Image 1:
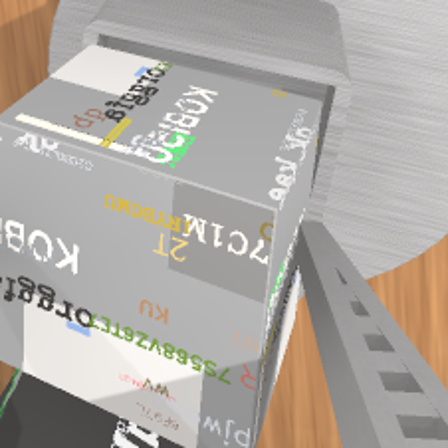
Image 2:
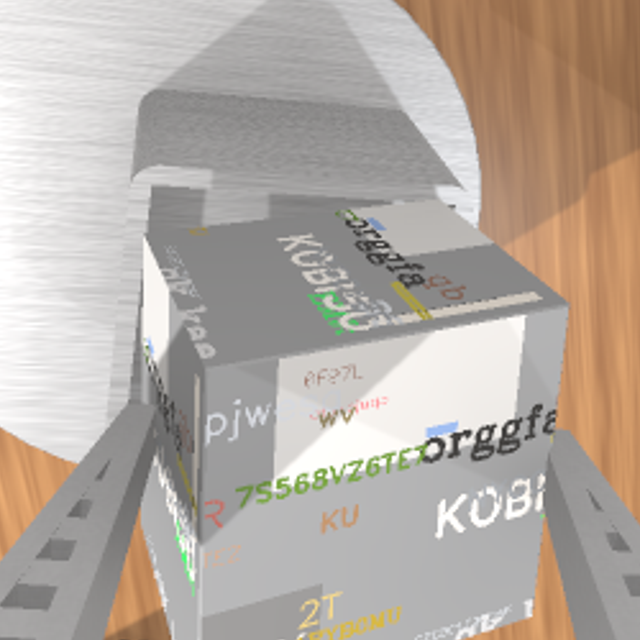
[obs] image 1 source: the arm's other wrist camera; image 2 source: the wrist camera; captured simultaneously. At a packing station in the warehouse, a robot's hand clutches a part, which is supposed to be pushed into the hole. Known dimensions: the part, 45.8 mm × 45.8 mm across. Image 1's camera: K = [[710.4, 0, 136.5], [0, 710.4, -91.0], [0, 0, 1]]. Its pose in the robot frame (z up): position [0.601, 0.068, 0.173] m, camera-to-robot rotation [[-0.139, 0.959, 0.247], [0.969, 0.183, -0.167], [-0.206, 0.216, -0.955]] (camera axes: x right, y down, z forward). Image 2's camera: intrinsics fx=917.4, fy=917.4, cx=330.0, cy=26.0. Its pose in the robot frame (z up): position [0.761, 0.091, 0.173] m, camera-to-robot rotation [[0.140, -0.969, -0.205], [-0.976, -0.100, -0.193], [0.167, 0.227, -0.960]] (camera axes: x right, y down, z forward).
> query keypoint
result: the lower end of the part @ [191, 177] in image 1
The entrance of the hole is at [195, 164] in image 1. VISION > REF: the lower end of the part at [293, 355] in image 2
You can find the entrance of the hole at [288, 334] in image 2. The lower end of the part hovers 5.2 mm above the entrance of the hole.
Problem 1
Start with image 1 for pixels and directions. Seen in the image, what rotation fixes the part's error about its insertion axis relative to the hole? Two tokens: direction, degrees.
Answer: clockwise 5.0
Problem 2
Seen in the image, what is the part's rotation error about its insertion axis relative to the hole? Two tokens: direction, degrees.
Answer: anticlockwise 5.0
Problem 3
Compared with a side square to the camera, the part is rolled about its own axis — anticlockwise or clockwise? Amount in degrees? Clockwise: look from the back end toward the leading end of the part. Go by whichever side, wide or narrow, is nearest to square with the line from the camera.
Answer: 24.0 deg anticlockwise
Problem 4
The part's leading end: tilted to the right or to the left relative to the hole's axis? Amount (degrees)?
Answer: 12.3 deg right
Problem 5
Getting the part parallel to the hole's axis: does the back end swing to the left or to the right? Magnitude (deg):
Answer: 12.3 deg right
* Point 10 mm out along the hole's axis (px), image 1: [188, 193]
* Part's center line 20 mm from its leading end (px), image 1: [150, 239]
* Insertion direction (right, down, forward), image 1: [0.21, -0.22, 0.95]
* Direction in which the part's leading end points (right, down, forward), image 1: [0.41, -0.20, 0.89]
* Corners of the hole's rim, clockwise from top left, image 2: [151, 185], [455, 204], [408, 465], [121, 463]
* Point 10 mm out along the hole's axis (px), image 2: [296, 372]
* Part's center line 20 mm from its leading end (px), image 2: [345, 437]
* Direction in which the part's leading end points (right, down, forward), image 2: [-0.38, -0.22, 0.90]
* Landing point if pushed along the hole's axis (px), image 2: [289, 336]
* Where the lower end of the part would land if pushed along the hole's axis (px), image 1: [194, 162]
